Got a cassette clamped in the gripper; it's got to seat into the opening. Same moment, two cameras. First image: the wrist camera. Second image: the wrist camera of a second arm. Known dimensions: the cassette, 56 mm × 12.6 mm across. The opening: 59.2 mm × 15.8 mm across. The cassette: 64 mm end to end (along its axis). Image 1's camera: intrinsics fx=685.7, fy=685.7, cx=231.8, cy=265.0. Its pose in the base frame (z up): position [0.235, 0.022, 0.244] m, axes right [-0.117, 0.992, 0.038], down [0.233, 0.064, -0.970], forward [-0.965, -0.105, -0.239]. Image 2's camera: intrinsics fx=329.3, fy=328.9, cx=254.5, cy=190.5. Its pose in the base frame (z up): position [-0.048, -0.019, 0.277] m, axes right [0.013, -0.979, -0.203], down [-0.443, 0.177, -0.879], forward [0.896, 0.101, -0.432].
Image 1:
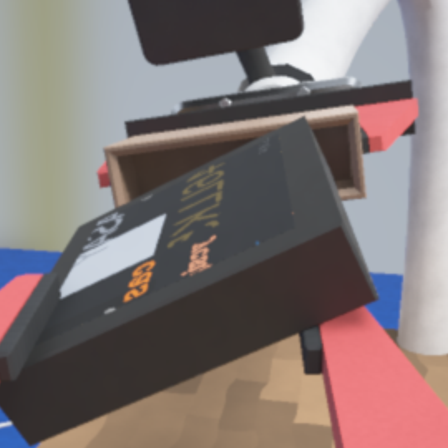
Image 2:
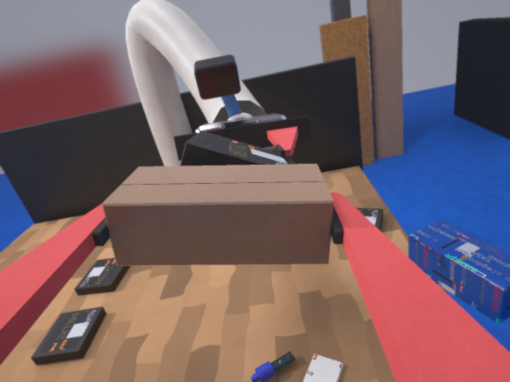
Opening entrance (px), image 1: (233, 172)
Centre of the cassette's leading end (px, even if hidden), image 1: (201, 196)
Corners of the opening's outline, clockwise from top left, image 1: (114, 156), (348, 124), (354, 188), (126, 217)
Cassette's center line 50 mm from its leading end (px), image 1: (181, 299)
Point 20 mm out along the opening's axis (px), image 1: (222, 185)
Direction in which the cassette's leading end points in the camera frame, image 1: [0.02, -0.41, 0.91]
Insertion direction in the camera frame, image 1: [0.12, -0.27, 0.96]
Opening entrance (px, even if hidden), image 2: (229, 191)
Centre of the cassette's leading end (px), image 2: (244, 173)
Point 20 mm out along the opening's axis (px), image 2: (233, 172)
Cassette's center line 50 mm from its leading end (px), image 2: (242, 156)
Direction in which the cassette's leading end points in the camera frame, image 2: [0.05, 0.26, -0.97]
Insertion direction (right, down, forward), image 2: [-0.02, 0.41, -0.91]
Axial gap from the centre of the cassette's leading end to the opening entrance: 22.7 mm
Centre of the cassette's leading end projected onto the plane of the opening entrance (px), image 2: (241, 195)
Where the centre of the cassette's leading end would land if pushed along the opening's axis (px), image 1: (215, 181)

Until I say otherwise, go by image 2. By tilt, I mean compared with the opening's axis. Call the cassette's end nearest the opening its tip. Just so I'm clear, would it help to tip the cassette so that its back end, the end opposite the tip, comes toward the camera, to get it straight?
Yes

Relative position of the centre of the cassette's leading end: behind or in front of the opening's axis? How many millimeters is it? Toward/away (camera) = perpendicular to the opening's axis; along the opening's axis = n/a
Behind, 0.5 mm

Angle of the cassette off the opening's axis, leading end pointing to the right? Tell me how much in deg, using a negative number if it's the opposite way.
+2

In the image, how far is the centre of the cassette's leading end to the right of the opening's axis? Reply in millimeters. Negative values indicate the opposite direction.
+5.0

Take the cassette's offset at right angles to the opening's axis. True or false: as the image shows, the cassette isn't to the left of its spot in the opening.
True

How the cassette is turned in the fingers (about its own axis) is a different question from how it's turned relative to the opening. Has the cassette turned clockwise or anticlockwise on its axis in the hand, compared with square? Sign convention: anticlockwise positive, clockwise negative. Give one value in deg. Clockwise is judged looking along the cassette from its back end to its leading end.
+25

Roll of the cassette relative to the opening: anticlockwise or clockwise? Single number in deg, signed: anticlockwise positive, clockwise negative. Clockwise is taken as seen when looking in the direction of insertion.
+18

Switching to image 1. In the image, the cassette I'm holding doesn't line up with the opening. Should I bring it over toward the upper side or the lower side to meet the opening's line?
upper

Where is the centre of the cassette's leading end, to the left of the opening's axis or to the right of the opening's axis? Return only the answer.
Left
